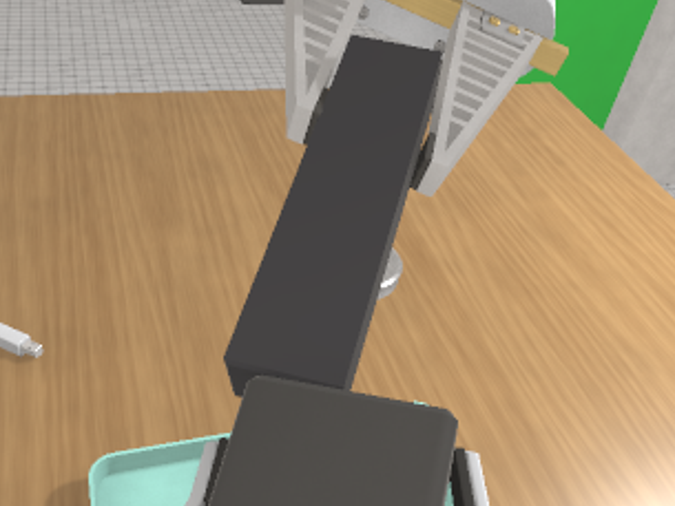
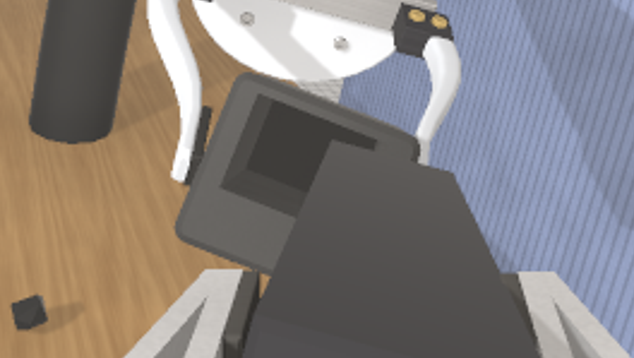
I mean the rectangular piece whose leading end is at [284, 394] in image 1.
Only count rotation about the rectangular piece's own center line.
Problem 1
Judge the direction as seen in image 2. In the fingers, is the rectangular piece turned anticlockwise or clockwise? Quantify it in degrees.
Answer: clockwise, 14°

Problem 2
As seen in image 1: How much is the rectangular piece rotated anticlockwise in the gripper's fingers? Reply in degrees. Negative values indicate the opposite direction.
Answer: 14

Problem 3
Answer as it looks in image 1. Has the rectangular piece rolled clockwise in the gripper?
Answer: no

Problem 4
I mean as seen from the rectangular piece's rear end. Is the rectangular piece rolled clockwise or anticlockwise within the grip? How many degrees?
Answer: clockwise, 14°

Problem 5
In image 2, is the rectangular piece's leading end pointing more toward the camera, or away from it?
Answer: away
